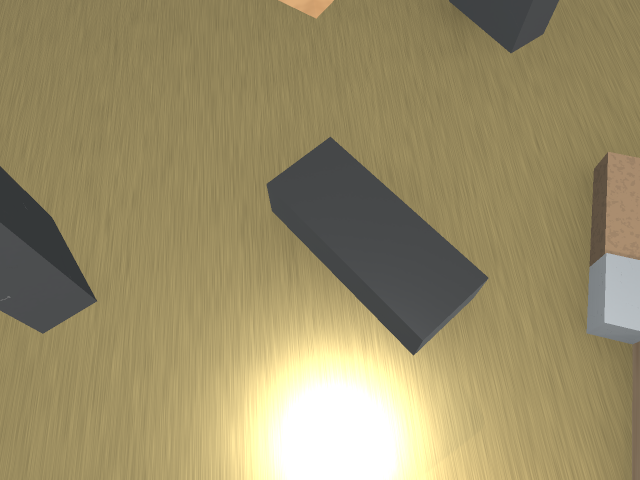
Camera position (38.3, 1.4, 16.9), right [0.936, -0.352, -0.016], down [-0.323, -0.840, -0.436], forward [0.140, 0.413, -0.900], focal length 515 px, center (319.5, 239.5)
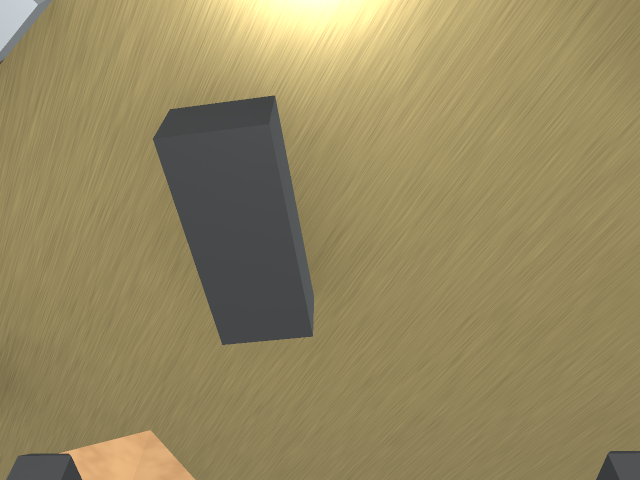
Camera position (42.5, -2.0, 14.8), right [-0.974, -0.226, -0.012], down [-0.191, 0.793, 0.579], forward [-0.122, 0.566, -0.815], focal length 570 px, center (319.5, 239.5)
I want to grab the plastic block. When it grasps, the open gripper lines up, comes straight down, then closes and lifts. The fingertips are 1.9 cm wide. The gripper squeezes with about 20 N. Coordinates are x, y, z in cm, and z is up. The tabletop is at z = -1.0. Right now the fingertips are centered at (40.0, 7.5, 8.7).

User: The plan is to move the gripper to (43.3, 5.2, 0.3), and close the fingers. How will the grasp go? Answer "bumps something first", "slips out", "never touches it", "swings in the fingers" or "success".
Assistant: success

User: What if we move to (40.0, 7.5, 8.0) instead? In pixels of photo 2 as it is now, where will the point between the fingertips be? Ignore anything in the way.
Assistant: (336, 448)

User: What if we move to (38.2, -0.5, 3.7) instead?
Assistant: (535, 2)

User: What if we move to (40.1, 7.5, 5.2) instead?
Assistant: (332, 342)

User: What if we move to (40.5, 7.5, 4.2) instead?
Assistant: (314, 311)
